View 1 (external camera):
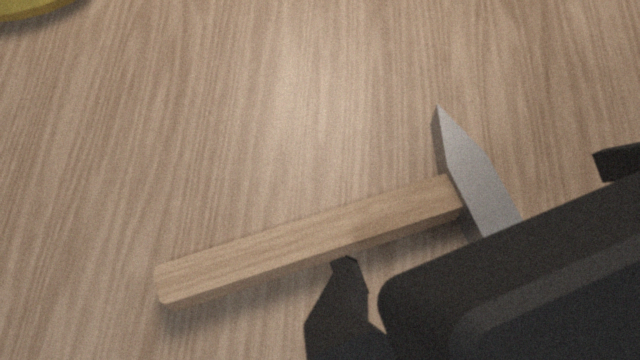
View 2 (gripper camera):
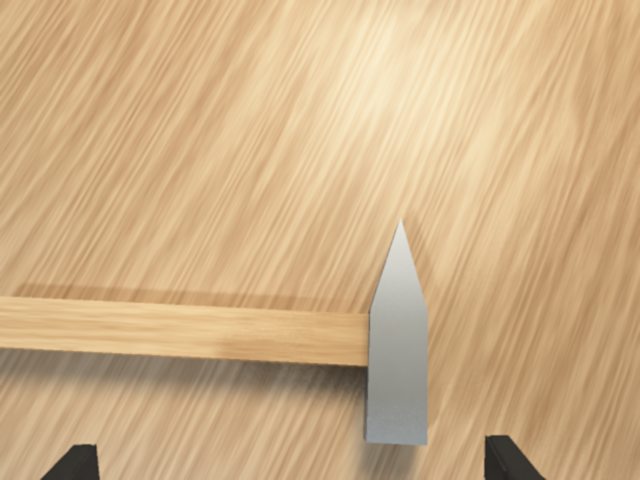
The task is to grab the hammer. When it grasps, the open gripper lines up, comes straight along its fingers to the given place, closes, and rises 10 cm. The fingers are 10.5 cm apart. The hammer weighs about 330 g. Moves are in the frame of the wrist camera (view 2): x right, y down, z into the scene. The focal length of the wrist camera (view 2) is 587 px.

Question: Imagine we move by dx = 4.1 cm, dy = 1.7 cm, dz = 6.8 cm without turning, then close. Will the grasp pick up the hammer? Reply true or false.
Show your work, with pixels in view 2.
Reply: Open fingertips: (270, 441) and (541, 435)
Their height above the table: 1.9 cm
Way in: clear.
The fingers overlap it by 0.5 cm from their tips.
Width at the pads: 2.2 cm
Once gripped, the pads press on it head-on.
Weight: about 330 g
Center of mass: (371, 348)
The pads can hold that.
Answer: true

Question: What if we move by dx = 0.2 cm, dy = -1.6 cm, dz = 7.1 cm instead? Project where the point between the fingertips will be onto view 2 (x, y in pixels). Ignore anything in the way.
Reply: (305, 353)
